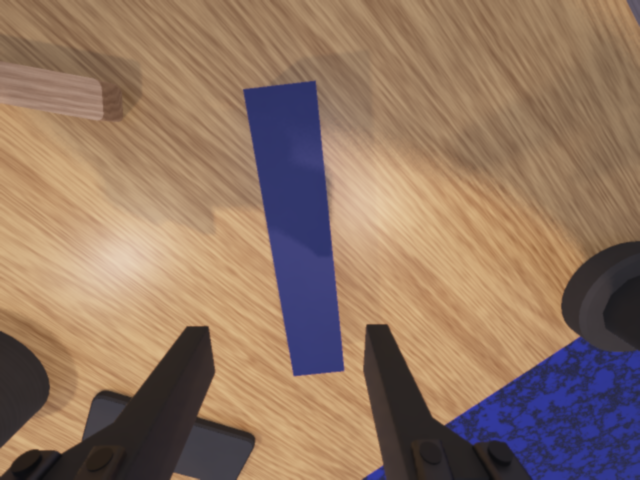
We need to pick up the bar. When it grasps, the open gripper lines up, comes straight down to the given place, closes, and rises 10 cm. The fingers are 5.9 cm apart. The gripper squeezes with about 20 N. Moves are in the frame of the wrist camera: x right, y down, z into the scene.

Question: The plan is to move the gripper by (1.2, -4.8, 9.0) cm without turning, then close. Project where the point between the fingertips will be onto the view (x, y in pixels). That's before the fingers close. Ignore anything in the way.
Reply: (319, 232)

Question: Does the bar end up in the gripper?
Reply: No.

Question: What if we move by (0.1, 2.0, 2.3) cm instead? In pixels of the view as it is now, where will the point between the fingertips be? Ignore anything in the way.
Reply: (296, 372)

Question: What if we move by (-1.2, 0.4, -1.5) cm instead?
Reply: (248, 379)
